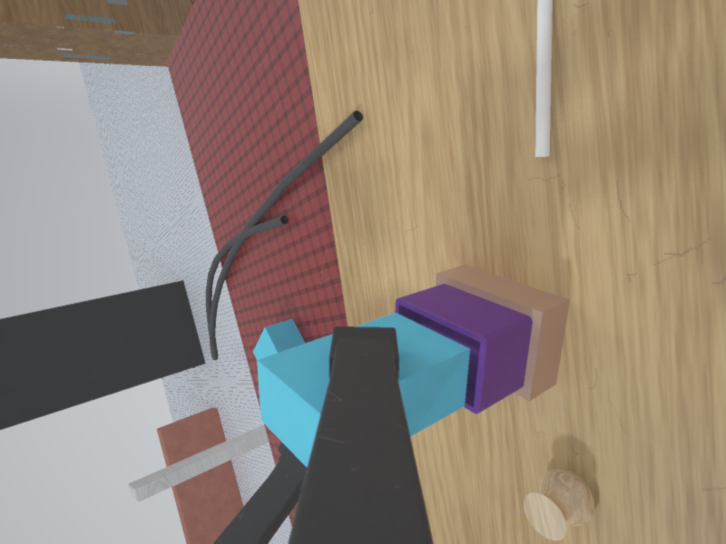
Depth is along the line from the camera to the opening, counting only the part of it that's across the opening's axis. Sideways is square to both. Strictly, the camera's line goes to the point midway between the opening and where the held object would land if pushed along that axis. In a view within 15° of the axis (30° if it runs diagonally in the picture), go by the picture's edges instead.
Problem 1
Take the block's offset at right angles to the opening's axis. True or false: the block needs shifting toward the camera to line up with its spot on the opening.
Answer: True

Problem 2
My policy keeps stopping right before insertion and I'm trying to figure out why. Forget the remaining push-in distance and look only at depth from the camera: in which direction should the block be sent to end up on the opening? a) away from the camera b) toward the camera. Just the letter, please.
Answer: b
